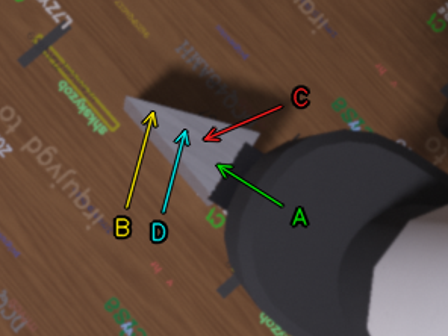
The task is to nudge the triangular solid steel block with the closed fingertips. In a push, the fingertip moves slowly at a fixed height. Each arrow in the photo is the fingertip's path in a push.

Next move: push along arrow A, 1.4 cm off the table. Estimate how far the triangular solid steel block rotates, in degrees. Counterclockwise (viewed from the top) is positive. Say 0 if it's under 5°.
0
